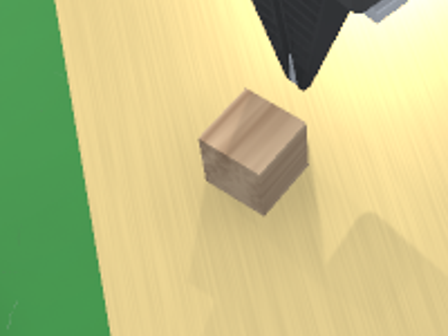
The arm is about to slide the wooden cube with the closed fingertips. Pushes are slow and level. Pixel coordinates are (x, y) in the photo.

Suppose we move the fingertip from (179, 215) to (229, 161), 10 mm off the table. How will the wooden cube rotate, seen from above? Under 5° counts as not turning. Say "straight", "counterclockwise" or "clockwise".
clockwise
